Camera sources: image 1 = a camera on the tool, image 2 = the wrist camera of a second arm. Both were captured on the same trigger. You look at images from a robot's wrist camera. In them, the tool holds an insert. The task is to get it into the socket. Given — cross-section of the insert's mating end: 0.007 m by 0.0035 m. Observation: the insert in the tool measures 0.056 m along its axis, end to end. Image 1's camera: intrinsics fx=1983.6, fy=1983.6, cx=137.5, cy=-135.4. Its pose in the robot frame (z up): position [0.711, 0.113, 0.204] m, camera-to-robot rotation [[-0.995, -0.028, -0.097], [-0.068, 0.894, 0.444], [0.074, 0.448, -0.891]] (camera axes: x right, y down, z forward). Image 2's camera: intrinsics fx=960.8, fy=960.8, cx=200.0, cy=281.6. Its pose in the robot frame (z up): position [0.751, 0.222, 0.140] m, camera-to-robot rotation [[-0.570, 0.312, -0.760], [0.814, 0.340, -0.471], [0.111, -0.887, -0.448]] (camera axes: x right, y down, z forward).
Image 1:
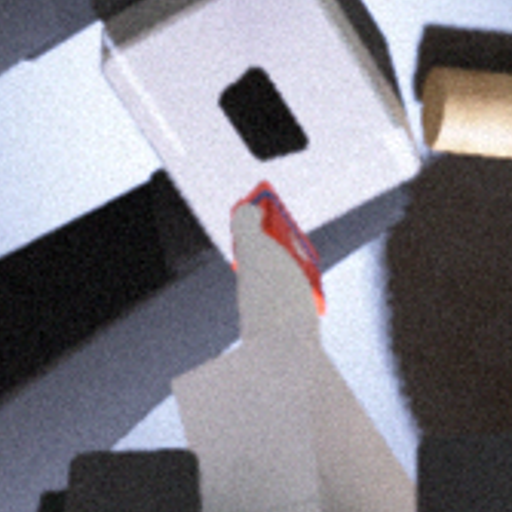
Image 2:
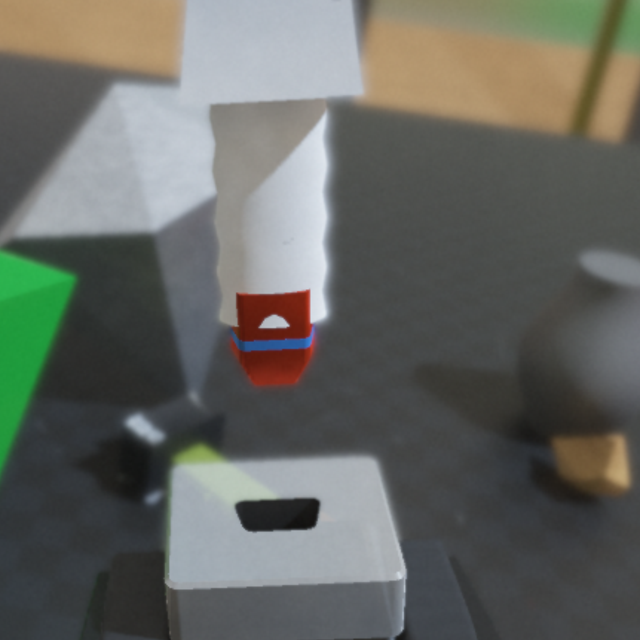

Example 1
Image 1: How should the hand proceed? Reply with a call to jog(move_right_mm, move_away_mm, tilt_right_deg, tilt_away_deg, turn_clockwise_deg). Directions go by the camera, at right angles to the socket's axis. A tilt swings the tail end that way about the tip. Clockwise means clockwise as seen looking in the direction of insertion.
jog(0.2, 0.0, 0, 0, 0)
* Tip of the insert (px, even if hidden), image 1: [269, 214]
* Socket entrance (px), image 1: [261, 117]
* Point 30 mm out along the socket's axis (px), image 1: [286, 339]
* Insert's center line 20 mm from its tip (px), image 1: [288, 384]
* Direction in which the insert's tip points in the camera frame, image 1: [0.01, -0.32, 0.95]
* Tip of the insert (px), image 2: [274, 377]
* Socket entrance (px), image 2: [278, 514]
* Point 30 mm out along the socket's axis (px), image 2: [271, 205]
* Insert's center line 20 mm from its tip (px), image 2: [268, 148]
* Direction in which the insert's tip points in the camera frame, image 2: [0.05, 0.89, 0.45]
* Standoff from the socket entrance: 15 mm
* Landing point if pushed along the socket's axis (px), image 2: [277, 515]
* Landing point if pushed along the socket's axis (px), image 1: [258, 117]
